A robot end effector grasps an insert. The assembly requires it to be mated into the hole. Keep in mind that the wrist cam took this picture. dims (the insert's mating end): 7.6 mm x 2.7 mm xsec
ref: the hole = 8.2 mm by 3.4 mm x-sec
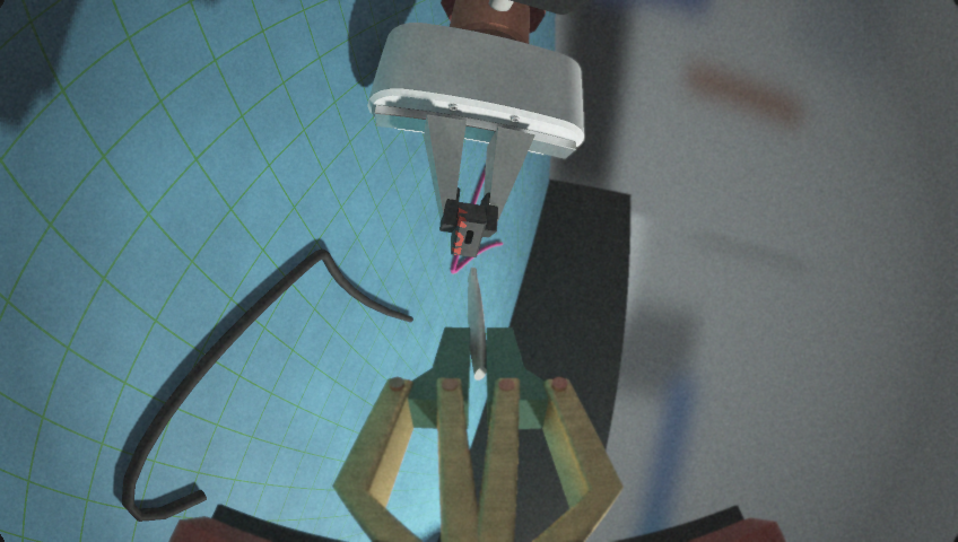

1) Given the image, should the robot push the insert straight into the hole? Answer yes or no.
Yes. It's lined up and straight, so slide it straight in.
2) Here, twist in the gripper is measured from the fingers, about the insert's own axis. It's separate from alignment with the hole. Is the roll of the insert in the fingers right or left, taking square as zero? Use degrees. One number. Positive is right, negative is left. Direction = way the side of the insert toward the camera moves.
12.5
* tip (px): (472, 273)
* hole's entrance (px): (468, 237)
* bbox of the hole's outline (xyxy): [464, 230, 473, 243]
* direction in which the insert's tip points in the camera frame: [-0.07, -0.68, 0.73]
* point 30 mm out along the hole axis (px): (472, 278)
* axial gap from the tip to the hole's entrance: 26 mm
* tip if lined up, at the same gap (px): (471, 273)
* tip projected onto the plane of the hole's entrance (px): (469, 237)
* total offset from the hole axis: 0 mm
